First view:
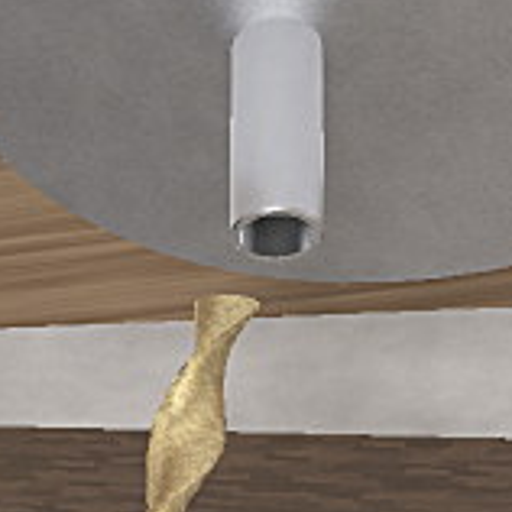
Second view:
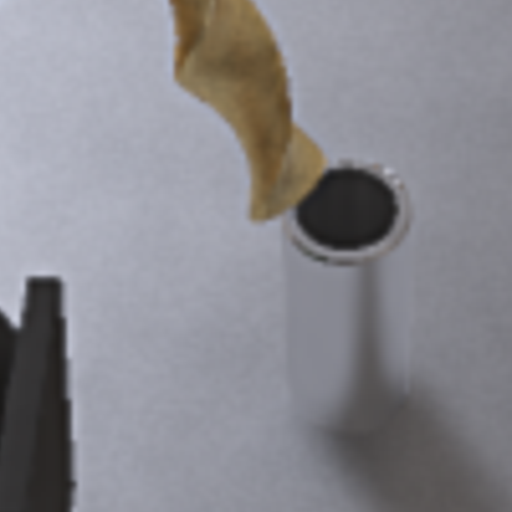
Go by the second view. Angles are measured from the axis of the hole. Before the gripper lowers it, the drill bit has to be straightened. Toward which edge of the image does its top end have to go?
Right
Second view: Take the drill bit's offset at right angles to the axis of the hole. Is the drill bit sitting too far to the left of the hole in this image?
Yes
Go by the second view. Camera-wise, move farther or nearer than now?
Farther
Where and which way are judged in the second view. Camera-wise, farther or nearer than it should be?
Nearer
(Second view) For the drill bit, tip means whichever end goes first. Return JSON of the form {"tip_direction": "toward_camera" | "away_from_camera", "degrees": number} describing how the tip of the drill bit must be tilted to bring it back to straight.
{"tip_direction": "toward_camera", "degrees": 3}
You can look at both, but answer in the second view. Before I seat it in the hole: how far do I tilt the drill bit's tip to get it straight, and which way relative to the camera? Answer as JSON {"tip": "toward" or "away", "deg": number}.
{"tip": "toward", "deg": 3}
